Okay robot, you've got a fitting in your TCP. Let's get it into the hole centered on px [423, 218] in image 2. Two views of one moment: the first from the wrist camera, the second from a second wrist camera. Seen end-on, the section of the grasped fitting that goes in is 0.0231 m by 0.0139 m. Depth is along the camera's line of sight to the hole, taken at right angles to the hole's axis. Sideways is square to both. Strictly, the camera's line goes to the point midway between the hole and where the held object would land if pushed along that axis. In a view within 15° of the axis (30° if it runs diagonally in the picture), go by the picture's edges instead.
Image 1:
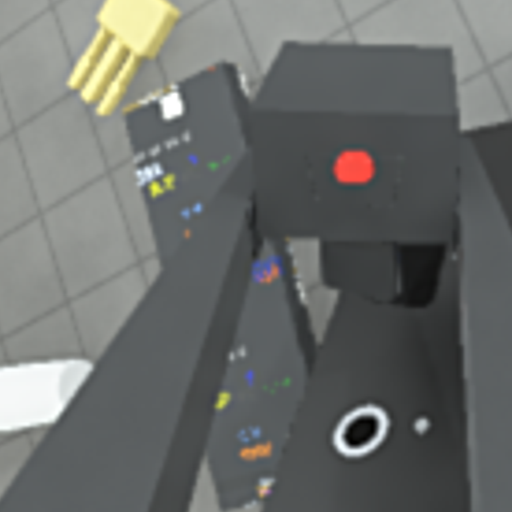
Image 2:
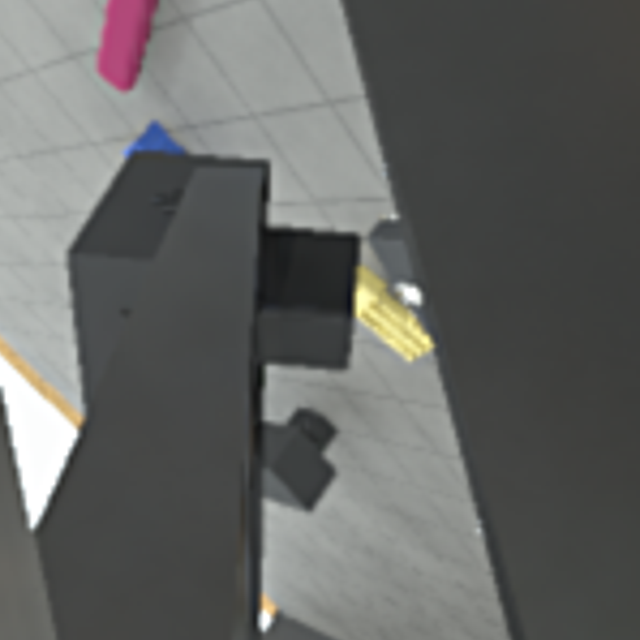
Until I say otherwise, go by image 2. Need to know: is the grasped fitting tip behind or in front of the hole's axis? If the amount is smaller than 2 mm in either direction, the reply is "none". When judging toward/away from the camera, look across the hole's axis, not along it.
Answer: In front
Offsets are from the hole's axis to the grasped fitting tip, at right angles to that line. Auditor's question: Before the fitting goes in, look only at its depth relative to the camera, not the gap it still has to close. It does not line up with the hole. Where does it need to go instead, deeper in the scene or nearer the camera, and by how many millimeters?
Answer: Deeper in the scene, 9.4 mm
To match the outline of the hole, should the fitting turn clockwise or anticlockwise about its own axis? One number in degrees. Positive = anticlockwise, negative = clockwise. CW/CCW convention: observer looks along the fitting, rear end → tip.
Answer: -13
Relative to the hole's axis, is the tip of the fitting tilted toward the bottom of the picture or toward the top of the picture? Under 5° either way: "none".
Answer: Down
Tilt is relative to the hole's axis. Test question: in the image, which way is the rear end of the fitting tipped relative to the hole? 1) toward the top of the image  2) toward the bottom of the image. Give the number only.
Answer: 1
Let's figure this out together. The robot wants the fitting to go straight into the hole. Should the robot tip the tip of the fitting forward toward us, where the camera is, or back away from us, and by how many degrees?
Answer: Forward toward us, 6 degrees.
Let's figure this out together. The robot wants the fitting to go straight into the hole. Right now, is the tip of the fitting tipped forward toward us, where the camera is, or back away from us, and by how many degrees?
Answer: Back away from us, 6 degrees.
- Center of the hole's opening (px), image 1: (407, 265)
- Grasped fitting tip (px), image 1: (362, 265)
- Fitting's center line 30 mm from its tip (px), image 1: (362, 112)
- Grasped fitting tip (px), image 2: (355, 308)
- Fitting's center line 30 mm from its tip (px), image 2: (153, 289)
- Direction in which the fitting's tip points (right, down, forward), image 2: [0.99, 0.09, -0.06]
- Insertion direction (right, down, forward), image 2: [0.94, -0.31, -0.16]
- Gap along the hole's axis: 13.3 mm
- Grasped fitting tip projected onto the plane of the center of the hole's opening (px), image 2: (442, 280)
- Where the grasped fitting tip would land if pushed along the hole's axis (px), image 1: (390, 315)
